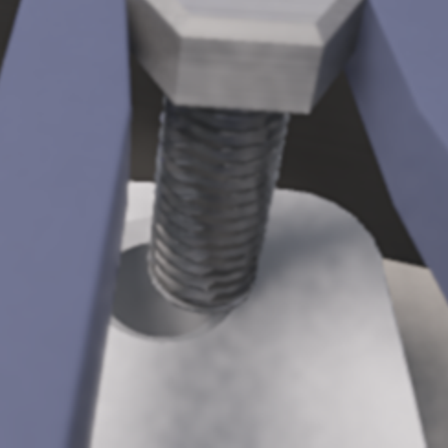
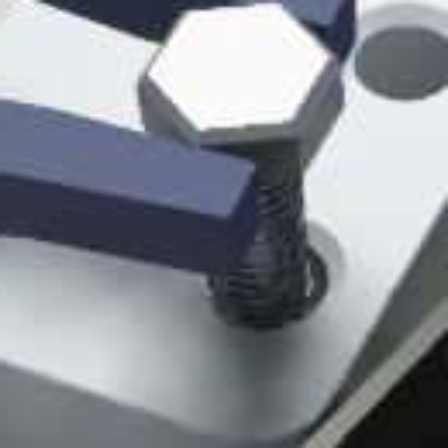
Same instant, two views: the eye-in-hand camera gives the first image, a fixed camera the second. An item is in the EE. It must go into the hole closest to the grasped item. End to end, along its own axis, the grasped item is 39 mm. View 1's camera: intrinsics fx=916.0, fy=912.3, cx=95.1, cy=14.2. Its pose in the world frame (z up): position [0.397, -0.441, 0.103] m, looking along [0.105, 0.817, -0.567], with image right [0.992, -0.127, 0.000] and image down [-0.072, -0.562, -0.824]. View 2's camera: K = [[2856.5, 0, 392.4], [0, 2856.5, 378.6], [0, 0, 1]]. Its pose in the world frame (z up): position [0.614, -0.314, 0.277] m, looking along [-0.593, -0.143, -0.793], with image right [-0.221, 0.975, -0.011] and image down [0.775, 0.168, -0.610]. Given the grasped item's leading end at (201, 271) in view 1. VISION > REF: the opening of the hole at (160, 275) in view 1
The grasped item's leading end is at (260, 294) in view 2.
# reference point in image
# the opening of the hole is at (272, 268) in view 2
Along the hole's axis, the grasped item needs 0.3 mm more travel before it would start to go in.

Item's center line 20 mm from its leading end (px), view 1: (221, 133)
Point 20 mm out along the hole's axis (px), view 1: (169, 138)
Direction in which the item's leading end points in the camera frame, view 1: [-0.03, 0.83, 0.56]
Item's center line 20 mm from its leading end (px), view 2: (249, 183)
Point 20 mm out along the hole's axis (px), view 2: (264, 152)
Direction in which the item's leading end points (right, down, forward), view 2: [0.02, 0.58, 0.81]
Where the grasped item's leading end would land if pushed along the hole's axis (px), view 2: (260, 296)
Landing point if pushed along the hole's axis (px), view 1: (201, 273)

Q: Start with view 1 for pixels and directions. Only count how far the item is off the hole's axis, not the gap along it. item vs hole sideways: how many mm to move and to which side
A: 4.3 mm, left

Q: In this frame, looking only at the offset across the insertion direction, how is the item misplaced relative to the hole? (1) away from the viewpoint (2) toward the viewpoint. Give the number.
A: 1

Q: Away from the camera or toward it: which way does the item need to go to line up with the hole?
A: toward

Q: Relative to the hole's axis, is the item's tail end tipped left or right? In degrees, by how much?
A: Right, 2°

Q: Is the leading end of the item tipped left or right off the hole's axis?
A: Left

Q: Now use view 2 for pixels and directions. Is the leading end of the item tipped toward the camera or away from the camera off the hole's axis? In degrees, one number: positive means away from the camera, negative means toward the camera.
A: 2

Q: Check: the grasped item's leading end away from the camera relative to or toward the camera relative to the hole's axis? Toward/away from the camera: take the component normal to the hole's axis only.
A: Toward

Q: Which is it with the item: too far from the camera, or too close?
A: Too close to the camera, 4.1 mm.
